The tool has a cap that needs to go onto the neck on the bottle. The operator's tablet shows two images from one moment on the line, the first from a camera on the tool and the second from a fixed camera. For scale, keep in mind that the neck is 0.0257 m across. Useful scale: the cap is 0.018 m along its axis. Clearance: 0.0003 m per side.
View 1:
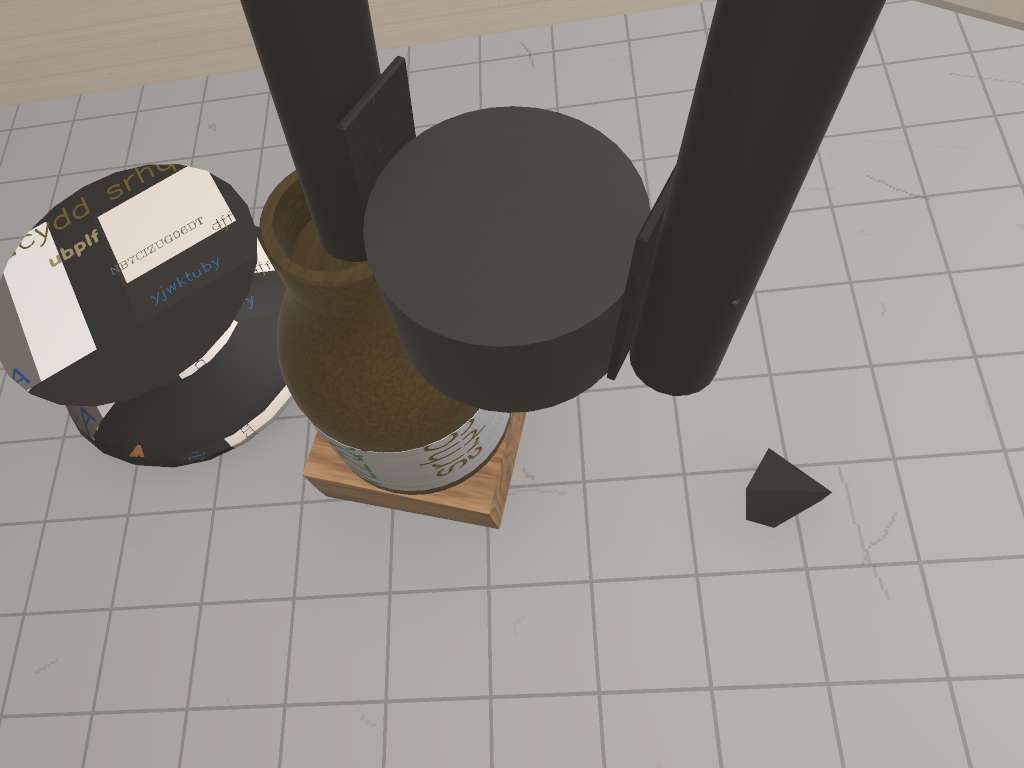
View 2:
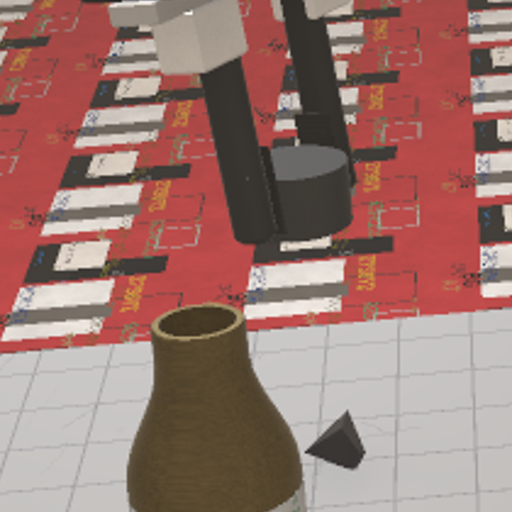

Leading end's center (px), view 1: (514, 302)
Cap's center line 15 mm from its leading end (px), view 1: (507, 235)

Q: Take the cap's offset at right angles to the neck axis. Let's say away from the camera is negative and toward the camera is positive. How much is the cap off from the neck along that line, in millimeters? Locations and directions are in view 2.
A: -25.6 mm

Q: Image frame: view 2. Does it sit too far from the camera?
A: Yes.
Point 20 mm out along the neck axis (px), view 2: (190, 252)
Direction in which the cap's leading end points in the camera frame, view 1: [0.05, 0.40, 0.92]
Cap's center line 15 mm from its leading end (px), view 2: (293, 173)
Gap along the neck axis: 15.7 mm
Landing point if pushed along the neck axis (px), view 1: (519, 354)
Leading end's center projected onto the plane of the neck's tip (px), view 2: (303, 275)
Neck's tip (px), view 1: (336, 216)
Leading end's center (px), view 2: (298, 223)
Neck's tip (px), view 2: (197, 321)

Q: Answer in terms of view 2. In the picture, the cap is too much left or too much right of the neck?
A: Too much right
